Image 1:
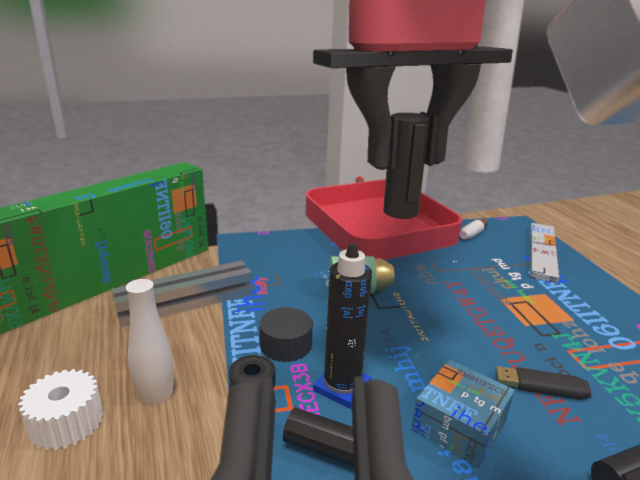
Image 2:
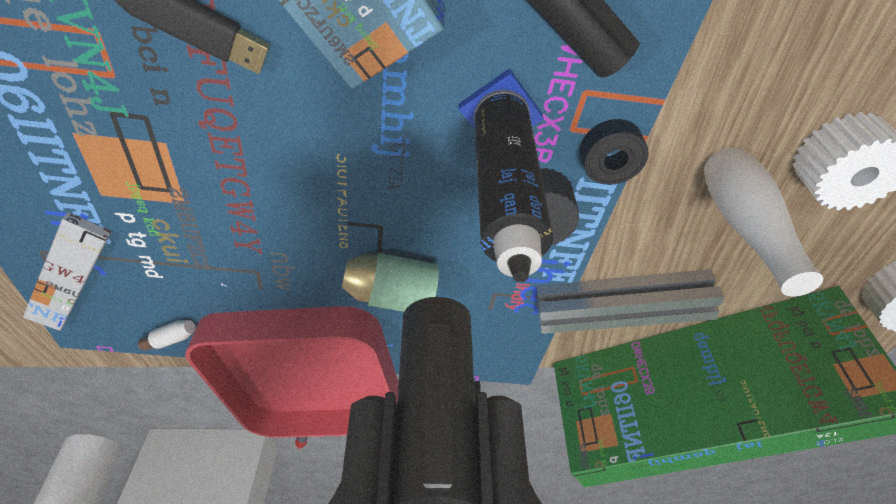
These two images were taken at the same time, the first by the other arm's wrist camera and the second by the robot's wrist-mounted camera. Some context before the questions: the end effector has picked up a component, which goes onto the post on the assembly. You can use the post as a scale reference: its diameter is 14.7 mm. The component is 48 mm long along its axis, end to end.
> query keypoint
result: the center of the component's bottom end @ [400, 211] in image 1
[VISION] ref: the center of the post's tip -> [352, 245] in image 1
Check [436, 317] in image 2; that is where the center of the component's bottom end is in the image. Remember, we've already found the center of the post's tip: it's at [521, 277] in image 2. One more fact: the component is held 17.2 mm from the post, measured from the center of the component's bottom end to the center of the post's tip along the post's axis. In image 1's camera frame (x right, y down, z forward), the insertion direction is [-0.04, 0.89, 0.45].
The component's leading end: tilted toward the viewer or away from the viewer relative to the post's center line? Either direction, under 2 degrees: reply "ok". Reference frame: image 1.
ok

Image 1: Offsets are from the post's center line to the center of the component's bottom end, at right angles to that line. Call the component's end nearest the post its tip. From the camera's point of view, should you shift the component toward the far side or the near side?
The near side

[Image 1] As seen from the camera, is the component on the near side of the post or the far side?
far

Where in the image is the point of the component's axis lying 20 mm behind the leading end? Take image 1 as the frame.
[404, 174]

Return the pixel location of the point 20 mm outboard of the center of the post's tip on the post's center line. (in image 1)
[355, 209]

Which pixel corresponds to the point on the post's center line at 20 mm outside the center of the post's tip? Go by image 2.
[527, 333]

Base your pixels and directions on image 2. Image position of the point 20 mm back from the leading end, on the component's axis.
[436, 385]

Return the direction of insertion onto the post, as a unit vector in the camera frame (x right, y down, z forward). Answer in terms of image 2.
[0.02, -0.71, 0.70]

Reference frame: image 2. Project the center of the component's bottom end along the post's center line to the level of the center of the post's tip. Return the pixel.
[438, 269]

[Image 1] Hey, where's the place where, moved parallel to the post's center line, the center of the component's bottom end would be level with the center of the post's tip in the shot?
[397, 241]
